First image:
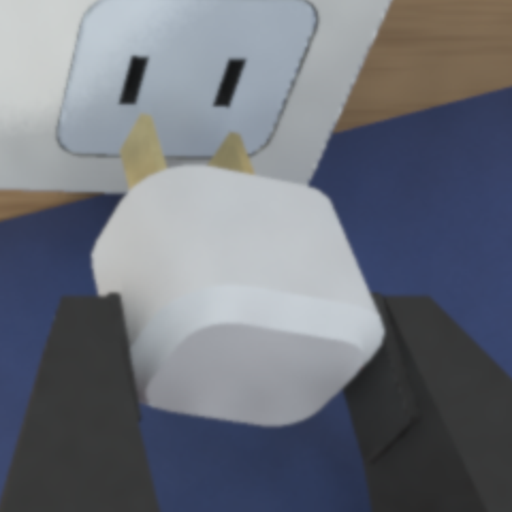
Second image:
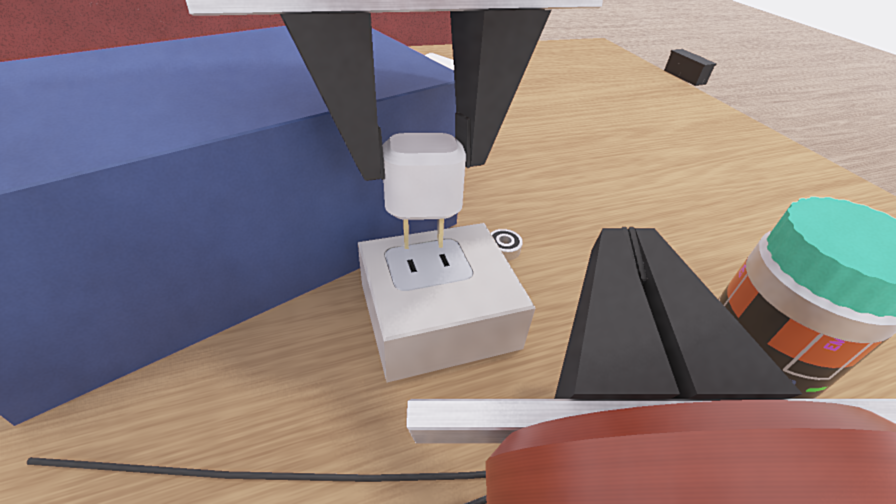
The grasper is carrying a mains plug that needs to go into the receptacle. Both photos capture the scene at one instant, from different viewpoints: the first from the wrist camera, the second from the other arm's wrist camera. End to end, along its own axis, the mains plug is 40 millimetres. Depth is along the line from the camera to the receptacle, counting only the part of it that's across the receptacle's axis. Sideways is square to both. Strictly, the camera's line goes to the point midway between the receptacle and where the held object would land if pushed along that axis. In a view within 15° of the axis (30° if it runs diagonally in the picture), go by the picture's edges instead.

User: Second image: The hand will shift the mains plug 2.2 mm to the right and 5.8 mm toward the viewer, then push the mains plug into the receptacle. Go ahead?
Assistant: Not yet. Swing the mains plug's rear end 4 degrees toward the viewer, pivoting on its tip. Turn it 11 degrees anticlockwise, as seen from its rear end. Then make that move, and push it straight in.
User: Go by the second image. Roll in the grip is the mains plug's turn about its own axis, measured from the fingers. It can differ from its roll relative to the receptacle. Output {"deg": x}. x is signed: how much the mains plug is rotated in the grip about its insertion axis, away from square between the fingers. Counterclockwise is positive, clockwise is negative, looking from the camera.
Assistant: {"deg": -13}
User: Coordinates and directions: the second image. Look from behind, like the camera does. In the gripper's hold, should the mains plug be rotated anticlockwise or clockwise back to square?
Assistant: It should be rotated anticlockwise by 13 degrees.
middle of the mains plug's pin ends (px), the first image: (178, 140)
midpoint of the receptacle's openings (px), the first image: (181, 82)
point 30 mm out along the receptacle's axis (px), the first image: (242, 226)
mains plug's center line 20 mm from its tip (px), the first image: (211, 246)
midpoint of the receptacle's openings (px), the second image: (428, 262)
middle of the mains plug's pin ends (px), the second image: (423, 244)
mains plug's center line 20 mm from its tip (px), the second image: (423, 198)
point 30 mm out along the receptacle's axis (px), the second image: (431, 196)
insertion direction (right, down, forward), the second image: [-0.07, 0.73, 0.68]
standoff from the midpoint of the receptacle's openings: 4.3 mm
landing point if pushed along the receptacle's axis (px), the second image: (422, 252)
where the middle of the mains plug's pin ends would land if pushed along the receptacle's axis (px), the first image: (171, 122)
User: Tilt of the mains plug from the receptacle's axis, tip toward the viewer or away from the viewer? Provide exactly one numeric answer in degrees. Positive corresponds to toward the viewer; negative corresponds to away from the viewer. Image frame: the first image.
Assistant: 4
